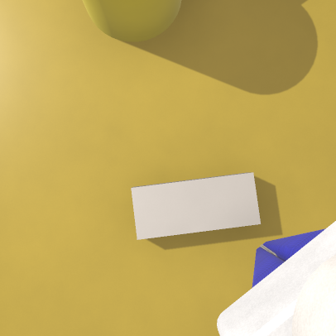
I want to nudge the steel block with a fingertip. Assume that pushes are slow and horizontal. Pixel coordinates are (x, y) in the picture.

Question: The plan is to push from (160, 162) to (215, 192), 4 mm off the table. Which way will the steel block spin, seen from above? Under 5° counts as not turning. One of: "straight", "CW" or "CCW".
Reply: CW

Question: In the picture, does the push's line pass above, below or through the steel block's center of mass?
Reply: Above it

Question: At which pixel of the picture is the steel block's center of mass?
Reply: (194, 204)

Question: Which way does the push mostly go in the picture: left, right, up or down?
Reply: right
